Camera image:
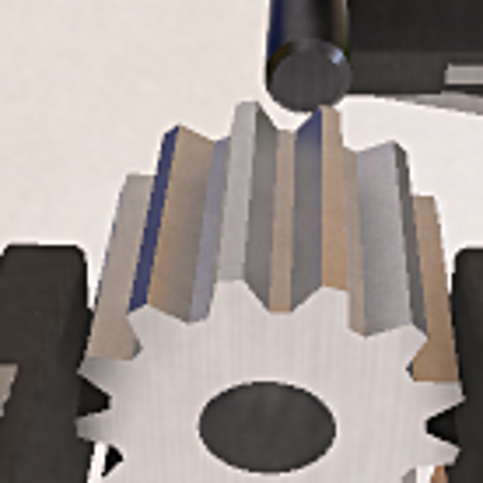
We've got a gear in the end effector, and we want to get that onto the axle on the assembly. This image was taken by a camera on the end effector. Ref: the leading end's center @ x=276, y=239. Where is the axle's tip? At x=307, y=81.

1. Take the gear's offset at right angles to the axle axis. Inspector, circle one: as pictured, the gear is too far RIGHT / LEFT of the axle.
Left
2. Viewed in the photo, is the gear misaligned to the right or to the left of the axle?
Left
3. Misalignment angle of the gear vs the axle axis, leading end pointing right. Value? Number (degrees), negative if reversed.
0
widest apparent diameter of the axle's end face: 69 px
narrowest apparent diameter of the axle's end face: 60 px
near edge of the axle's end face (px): x=308, y=51
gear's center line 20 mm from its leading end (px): x=268, y=394
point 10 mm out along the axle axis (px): x=307, y=129
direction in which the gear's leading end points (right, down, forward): [0.06, -0.50, 0.86]
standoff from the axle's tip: 28.6 mm
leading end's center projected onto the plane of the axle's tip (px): x=283, y=84
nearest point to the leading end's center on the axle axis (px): x=305, y=236
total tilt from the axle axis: 0°
